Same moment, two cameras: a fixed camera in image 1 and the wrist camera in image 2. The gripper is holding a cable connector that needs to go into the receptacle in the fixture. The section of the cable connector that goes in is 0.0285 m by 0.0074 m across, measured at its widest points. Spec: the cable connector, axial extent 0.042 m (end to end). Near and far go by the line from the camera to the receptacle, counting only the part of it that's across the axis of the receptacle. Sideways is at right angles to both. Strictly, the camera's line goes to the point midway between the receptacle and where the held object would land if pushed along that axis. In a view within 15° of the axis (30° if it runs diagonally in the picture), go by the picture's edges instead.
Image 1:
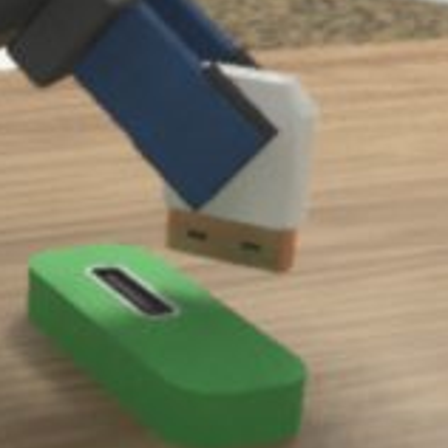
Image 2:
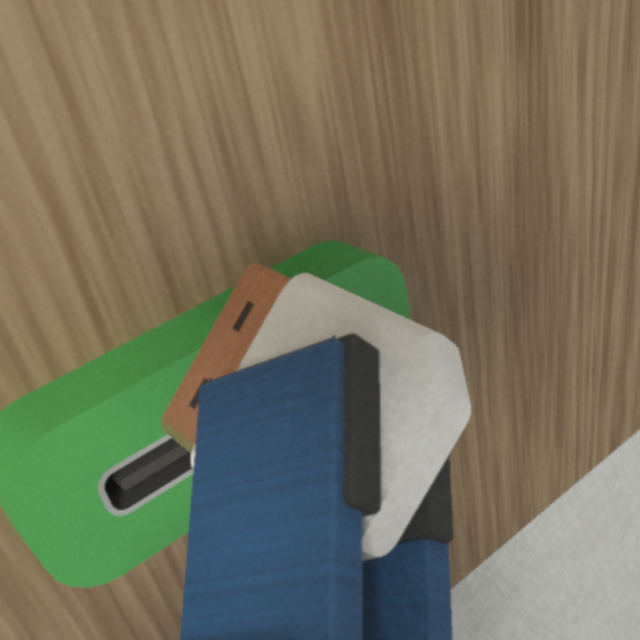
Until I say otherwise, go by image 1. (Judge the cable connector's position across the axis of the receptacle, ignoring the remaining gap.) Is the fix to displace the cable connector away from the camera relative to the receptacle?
No

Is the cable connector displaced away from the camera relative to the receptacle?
Yes

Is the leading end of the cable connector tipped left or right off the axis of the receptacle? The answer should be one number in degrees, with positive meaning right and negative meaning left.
1.0

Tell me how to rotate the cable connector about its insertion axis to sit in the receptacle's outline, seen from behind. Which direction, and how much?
Clockwise, 37.7 degrees

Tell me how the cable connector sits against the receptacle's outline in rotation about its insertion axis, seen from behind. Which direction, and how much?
Counterclockwise, 37.7 degrees

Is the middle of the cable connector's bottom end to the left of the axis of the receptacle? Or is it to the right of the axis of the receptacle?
Right

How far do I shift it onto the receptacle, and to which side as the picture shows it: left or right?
20.3 mm to the left

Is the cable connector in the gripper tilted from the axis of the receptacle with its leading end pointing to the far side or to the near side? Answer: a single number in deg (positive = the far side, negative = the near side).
1.3
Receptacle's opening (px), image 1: (131, 290)
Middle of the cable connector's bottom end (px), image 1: (228, 256)
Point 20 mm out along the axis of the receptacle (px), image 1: (138, 205)
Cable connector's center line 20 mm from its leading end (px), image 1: (235, 170)
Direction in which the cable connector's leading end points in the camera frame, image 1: [-0.03, 0.91, 0.42]
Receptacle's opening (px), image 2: (184, 451)
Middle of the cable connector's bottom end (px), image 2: (220, 352)
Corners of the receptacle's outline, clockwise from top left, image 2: (99, 480), (248, 391), (259, 426), (116, 515)
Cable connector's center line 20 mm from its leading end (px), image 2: (302, 404)
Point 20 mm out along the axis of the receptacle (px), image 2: (251, 506)
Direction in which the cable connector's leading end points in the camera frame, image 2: [-0.66, -0.42, 0.62]
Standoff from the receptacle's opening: 8.7 mm
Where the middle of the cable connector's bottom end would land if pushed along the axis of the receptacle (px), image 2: (190, 334)
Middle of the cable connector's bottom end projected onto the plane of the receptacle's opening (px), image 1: (224, 293)

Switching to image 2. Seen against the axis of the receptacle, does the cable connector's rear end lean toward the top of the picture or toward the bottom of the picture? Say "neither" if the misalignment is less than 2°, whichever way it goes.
neither

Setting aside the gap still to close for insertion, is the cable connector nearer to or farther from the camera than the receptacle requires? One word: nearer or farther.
nearer

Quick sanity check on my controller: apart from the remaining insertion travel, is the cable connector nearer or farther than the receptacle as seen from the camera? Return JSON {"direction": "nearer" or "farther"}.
{"direction": "nearer"}
